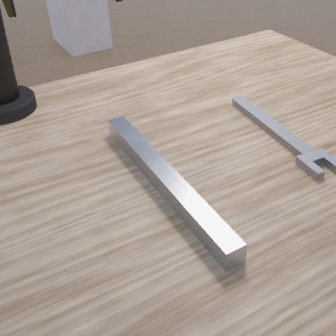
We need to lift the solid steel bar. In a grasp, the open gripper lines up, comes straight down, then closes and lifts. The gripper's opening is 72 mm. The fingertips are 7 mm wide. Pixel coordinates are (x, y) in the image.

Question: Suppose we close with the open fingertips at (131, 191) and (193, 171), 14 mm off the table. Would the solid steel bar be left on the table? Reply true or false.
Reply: false
